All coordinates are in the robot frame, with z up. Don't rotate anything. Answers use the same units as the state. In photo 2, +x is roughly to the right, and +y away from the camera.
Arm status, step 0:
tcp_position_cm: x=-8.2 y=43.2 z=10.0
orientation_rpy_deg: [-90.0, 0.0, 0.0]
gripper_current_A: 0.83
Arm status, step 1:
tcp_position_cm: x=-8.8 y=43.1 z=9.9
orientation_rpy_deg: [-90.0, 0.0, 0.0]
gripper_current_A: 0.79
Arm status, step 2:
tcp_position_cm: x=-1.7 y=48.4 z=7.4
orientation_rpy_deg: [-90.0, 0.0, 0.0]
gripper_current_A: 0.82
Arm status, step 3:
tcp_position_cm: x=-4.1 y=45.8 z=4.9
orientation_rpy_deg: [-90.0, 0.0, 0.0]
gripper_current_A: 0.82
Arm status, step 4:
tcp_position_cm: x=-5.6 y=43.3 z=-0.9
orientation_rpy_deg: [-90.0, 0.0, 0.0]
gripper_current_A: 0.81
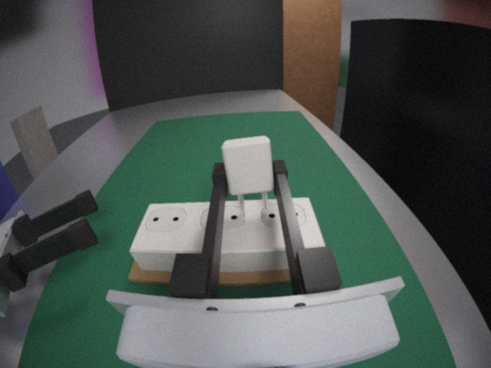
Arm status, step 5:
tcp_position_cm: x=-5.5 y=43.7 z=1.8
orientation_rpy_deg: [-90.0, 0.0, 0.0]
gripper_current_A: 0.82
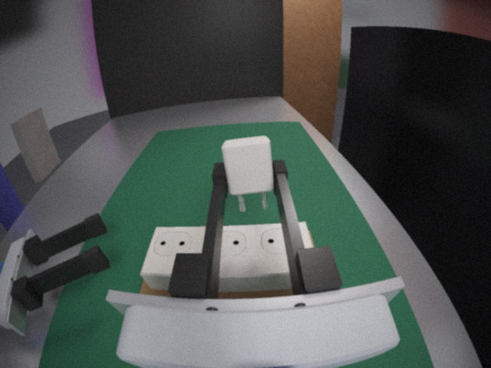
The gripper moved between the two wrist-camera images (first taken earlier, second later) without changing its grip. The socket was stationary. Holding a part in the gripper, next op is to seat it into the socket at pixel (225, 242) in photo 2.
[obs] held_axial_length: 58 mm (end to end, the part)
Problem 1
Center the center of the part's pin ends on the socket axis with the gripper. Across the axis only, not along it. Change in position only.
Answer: x=-2.7 y=-1.0 z=0.0

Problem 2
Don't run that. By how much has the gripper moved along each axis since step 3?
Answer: x=-1.4 y=-2.1 z=-3.1
